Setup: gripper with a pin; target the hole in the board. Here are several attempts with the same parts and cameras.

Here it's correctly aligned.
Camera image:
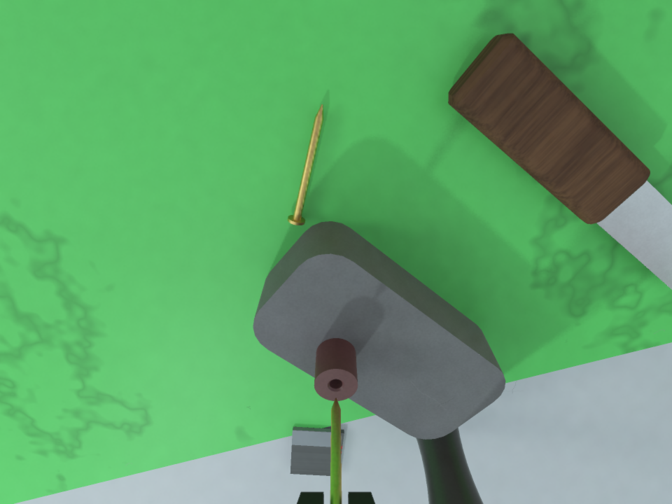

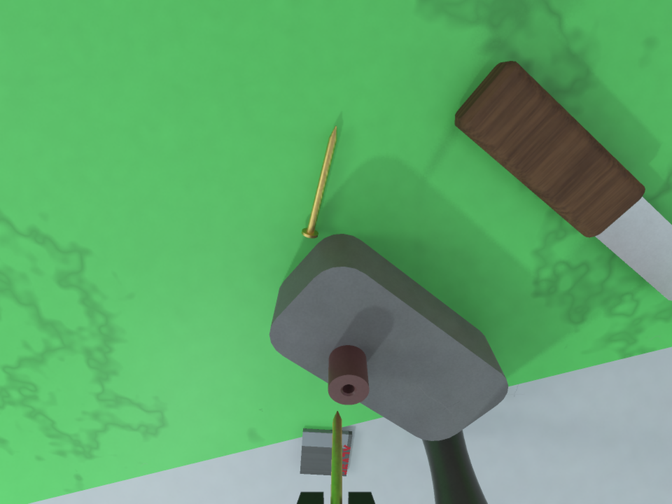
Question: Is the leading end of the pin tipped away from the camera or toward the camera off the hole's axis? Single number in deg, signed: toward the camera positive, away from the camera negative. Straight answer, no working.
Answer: -10
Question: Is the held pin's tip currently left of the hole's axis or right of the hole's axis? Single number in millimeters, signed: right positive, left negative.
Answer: -3.6
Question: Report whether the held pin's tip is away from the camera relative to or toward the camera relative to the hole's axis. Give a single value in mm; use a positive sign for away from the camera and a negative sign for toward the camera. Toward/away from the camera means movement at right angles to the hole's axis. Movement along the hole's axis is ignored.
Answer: -1.9
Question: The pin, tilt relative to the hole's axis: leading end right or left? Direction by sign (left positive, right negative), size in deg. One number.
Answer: 0
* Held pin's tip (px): (337, 411)
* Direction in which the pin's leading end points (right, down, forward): [0.01, -0.30, 0.96]

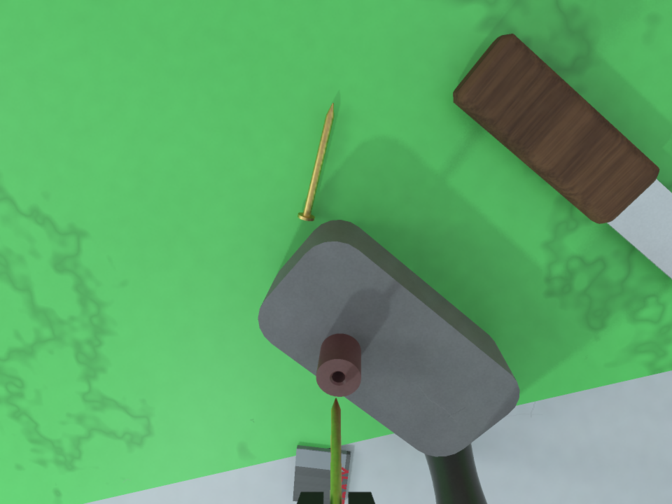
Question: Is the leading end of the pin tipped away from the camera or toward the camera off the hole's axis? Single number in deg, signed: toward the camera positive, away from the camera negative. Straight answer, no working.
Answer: +7
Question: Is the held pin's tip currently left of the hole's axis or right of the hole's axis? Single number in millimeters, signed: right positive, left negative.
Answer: -0.2
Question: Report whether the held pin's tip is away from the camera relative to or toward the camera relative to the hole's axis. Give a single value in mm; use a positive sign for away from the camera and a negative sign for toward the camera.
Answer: +5.2
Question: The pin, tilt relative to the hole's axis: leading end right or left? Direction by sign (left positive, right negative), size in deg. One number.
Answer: +4
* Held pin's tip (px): (335, 398)
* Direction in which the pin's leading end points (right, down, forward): [0.00, -0.46, 0.89]

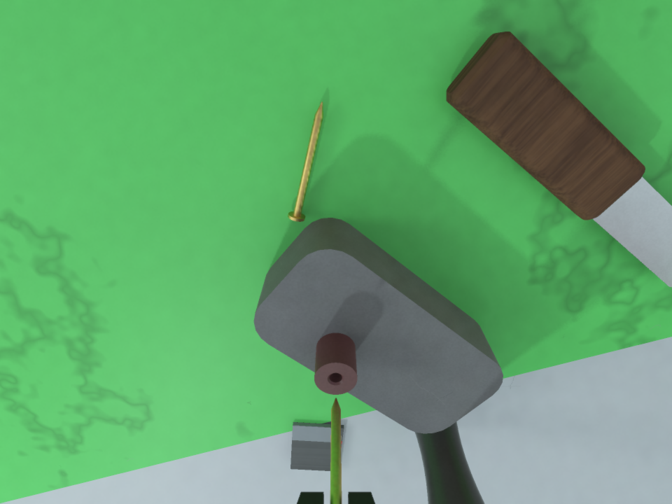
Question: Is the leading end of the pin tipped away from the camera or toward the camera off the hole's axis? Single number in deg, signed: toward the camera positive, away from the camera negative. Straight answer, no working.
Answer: 0
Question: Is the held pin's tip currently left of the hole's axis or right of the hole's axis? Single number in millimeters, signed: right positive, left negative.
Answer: 0.0
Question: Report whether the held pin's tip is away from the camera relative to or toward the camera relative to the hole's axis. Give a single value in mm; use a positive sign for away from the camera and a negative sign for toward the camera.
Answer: +0.4
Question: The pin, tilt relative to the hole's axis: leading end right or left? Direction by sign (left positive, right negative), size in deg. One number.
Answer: 0
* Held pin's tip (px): (335, 398)
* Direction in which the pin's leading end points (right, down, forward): [0.00, -0.46, 0.89]

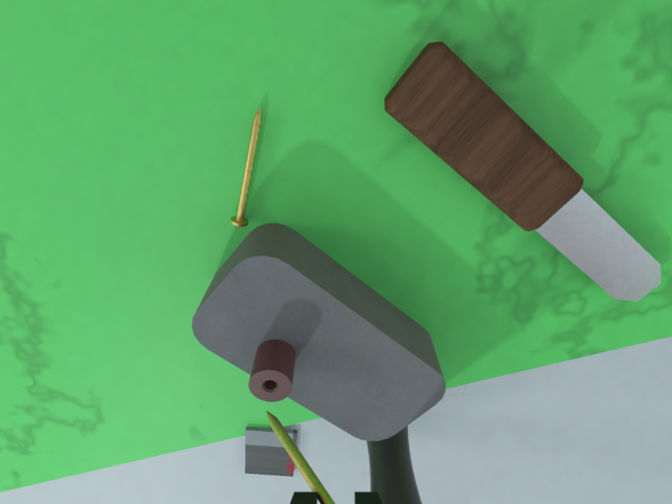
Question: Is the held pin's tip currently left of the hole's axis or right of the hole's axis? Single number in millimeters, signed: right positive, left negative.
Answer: +0.4
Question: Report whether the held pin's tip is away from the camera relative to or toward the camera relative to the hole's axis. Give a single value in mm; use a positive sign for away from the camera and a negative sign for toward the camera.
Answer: -1.5
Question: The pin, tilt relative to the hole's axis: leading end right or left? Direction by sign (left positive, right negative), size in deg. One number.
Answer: +34
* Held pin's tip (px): (267, 411)
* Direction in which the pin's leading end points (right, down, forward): [-0.57, -0.39, 0.72]

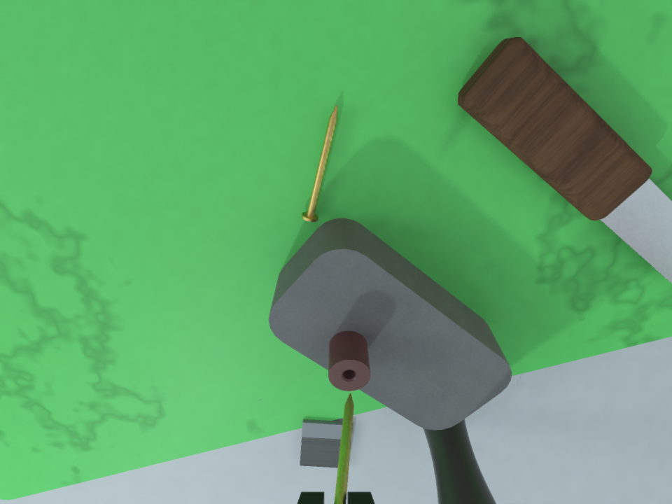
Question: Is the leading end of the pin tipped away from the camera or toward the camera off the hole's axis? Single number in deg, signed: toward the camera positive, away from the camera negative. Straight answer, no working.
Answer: +4
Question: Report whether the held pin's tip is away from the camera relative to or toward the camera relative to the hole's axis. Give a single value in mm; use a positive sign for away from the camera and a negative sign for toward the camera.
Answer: -3.2
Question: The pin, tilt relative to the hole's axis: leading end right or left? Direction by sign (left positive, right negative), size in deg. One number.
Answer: -6
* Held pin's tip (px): (350, 393)
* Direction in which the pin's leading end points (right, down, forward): [0.11, -0.53, 0.84]

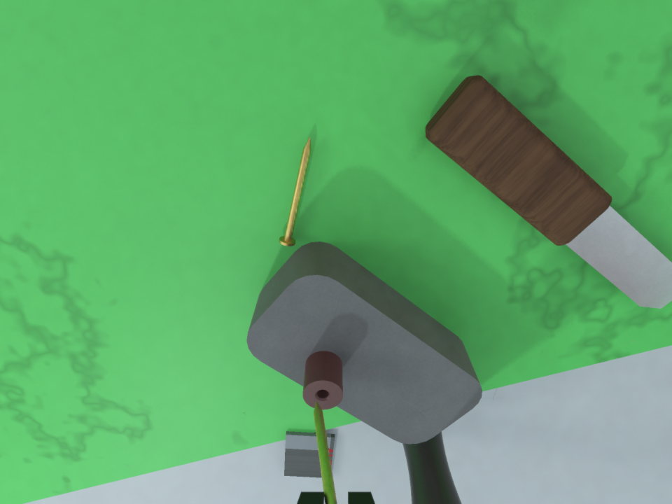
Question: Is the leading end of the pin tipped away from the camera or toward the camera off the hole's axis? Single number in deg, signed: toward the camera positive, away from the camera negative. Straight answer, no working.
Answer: -3
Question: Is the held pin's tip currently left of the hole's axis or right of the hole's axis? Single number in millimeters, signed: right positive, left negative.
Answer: -1.9
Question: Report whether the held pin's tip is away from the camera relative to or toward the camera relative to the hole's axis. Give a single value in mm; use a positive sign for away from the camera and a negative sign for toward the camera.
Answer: -9.8
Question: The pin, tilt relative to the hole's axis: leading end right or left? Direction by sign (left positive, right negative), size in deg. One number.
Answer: +8
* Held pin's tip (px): (316, 401)
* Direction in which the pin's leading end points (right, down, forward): [-0.15, -0.42, 0.89]

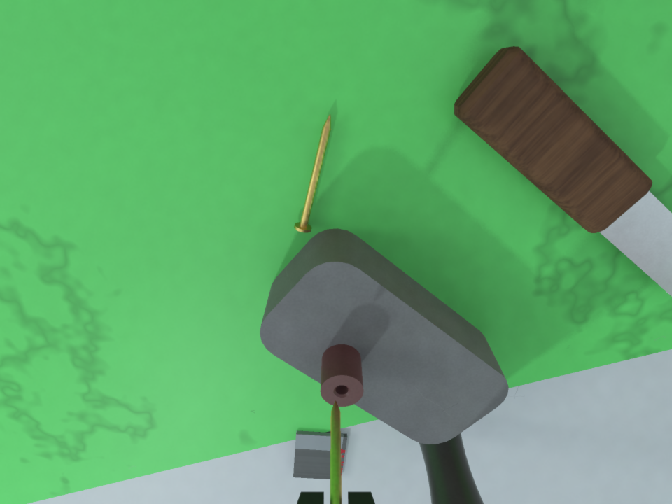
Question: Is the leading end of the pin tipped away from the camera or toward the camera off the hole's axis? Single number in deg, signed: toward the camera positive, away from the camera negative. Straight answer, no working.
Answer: -2
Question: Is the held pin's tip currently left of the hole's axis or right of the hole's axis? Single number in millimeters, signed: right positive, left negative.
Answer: -2.0
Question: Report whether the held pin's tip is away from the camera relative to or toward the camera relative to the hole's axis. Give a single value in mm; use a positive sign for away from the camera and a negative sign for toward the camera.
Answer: -1.5
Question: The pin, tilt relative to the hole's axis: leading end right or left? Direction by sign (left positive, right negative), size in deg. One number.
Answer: 0
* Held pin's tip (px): (335, 401)
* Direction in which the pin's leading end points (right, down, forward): [0.00, -0.42, 0.91]
